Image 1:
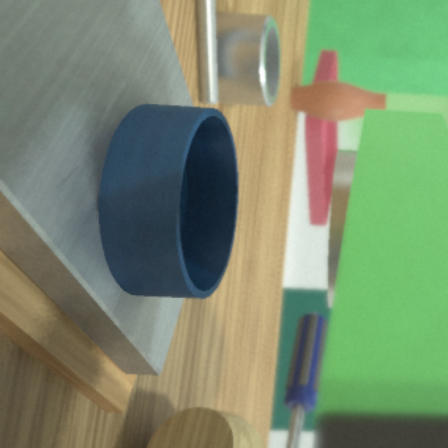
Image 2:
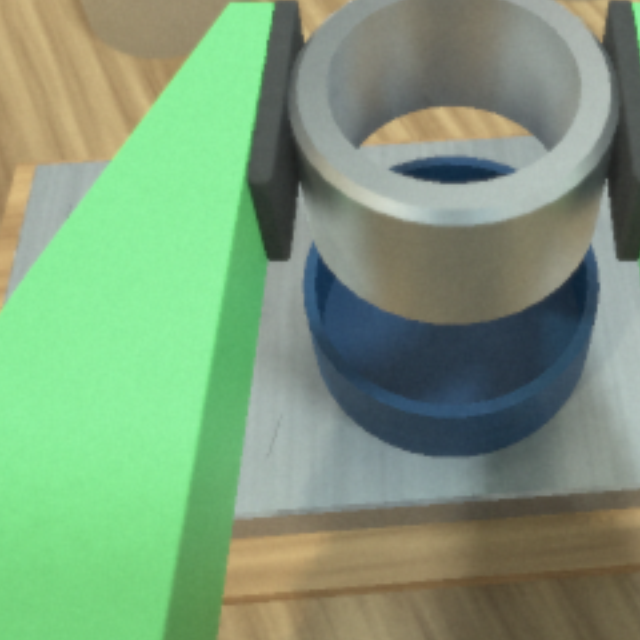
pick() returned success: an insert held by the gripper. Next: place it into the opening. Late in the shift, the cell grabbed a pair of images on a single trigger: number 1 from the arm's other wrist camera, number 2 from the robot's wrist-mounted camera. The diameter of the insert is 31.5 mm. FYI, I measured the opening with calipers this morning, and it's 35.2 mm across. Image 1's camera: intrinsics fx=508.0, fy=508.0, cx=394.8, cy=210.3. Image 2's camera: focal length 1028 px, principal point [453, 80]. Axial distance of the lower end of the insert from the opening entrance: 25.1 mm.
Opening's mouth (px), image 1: [213, 203]
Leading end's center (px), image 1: [335, 228]
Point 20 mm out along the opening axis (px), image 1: [311, 209]
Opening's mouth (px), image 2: [451, 274]
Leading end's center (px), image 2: [452, 192]
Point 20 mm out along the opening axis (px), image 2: [450, 184]
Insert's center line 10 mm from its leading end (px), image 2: [453, 134]
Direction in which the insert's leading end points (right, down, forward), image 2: [-0.01, 0.66, 0.75]
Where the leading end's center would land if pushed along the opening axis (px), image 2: [452, 306]
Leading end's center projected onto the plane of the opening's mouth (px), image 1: [207, 221]
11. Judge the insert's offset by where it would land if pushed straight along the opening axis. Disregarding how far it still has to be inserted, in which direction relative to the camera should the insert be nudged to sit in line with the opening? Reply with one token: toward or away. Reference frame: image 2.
away
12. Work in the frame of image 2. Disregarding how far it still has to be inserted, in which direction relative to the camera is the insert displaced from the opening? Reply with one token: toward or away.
toward
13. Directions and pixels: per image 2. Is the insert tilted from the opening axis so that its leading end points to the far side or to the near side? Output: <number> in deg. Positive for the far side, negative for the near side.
0
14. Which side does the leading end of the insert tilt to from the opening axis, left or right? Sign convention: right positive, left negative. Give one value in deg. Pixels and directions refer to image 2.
0
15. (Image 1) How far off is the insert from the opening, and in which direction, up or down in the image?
3.6 mm down
